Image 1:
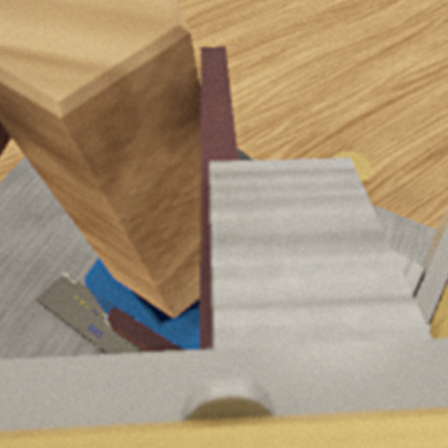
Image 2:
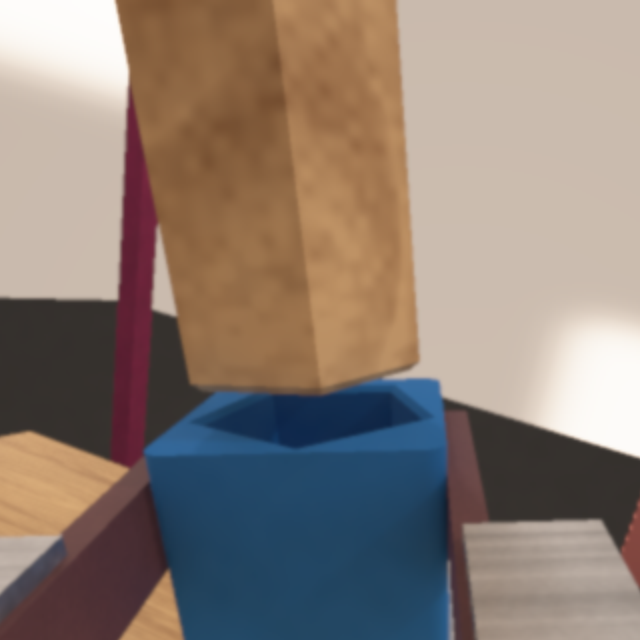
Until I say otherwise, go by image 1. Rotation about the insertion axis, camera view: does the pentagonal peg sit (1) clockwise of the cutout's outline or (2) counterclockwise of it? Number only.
2
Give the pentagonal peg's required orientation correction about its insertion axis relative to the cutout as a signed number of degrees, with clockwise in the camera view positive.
16°
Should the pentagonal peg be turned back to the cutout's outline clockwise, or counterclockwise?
clockwise
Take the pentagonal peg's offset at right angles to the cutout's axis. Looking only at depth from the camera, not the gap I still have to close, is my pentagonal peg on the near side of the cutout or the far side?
It's on the near side.
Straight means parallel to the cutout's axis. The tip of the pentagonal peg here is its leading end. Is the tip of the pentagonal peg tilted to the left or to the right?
The tip is tilted to the right.
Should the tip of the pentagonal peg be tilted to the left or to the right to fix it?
The tip should be tilted to the left.
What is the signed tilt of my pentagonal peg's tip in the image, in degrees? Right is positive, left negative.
2°
